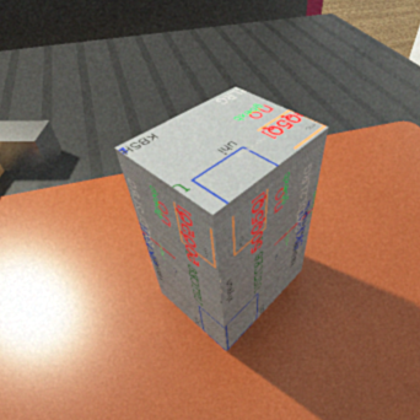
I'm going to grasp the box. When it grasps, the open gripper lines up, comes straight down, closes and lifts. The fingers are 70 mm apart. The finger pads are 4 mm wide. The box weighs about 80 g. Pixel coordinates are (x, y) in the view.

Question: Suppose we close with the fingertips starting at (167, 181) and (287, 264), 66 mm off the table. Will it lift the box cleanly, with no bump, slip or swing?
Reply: Yes
